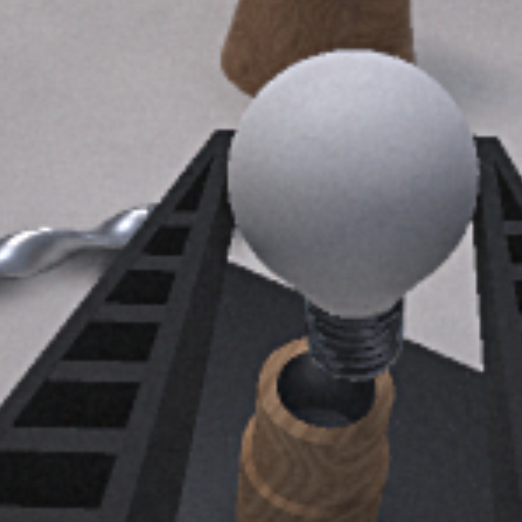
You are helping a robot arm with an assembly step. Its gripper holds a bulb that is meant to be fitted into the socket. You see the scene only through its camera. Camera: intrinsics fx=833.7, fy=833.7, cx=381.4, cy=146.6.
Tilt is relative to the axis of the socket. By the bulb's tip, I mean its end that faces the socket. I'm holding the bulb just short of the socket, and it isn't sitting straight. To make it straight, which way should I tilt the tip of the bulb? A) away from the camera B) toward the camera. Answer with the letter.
B
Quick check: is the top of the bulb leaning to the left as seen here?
Yes.
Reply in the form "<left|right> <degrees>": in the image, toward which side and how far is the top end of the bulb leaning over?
left 7.0
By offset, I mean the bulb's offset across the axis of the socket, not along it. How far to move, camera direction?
2.1 mm away from the camera.
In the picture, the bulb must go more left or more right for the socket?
More left
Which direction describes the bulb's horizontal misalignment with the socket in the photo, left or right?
Right
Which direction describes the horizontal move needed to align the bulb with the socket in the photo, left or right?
Left
